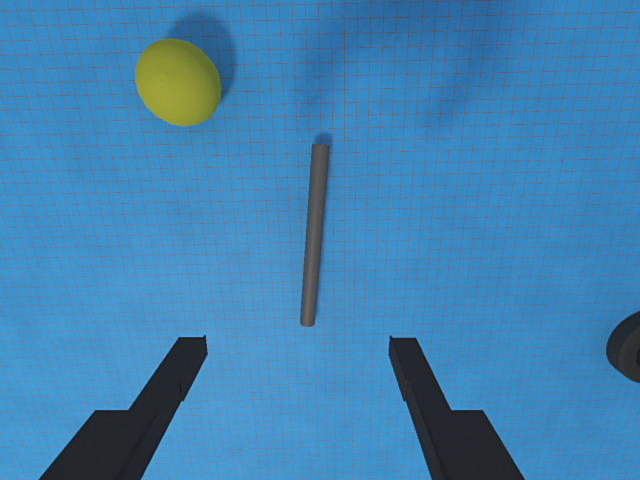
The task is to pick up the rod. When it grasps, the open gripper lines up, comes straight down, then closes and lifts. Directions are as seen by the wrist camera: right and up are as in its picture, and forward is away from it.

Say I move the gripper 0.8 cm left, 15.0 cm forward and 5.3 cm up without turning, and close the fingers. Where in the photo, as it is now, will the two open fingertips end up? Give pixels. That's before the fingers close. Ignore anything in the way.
(252, 240) and (348, 241)

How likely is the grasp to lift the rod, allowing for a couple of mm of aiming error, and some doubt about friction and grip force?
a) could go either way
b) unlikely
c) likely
b

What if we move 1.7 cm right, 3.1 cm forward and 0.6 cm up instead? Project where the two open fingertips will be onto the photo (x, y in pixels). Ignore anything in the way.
(252, 317) and (405, 318)

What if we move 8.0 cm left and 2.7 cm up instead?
(51, 291) and (233, 292)
